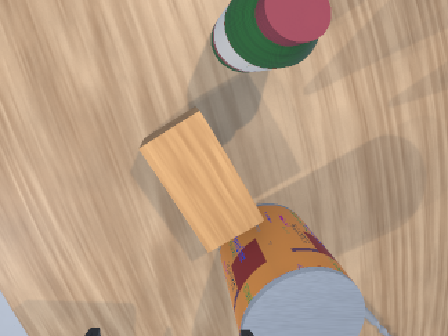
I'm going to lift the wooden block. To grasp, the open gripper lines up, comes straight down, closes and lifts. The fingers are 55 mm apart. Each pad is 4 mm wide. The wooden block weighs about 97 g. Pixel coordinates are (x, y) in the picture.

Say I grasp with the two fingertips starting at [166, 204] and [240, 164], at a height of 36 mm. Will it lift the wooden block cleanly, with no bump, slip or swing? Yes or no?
Yes
